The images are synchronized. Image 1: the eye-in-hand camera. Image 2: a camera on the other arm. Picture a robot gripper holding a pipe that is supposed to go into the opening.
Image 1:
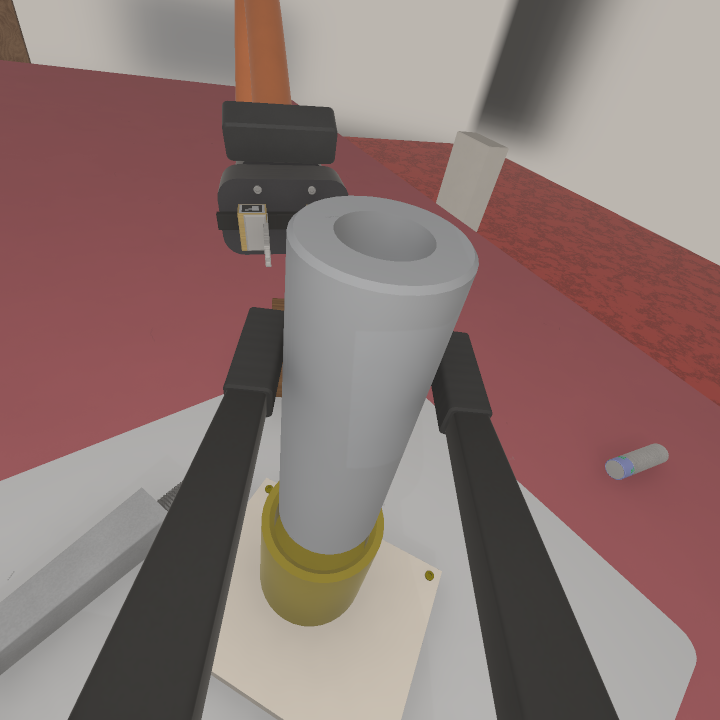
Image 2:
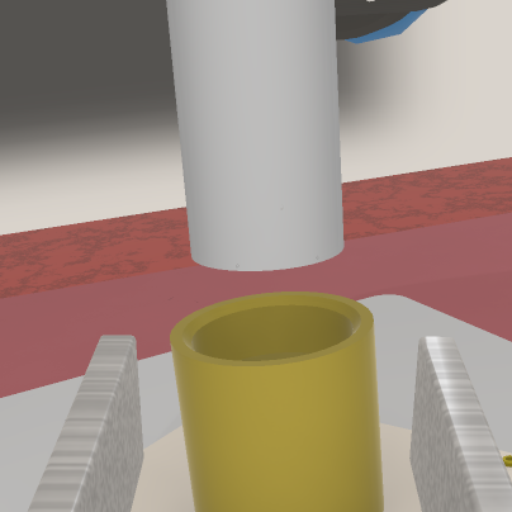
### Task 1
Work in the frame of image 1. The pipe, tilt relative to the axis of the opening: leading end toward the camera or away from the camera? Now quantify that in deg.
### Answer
Away, 2°
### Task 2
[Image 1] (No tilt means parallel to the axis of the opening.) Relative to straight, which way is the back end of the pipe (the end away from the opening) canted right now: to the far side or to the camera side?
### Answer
Camera side
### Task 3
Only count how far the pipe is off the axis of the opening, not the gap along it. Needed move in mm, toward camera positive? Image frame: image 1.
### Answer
-3.5 mm
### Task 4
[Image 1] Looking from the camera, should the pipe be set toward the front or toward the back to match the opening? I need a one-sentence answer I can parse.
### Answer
It should be set toward the back.
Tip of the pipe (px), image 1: [329, 502]
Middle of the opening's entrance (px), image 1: [324, 516]
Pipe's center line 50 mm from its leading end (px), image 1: [346, 418]
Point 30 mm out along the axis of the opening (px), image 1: [334, 475]
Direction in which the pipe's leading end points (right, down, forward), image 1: [-0.15, 0.72, 0.68]
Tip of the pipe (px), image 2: [267, 249]
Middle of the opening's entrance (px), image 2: [271, 325]
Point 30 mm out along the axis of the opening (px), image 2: [259, 202]
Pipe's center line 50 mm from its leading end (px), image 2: [252, 26]
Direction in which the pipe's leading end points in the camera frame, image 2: [0.06, 0.94, 0.35]
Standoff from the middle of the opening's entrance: 17.7 mm
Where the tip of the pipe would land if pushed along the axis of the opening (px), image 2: [274, 319]
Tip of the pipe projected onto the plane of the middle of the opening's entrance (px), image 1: [323, 525]
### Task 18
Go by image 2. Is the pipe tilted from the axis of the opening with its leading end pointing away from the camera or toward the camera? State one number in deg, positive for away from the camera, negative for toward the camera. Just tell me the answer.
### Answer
-1
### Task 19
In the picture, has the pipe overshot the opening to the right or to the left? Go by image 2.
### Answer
It has overshot to the right.
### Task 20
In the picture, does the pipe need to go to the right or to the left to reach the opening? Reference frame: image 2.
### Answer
It needs to go to the left.
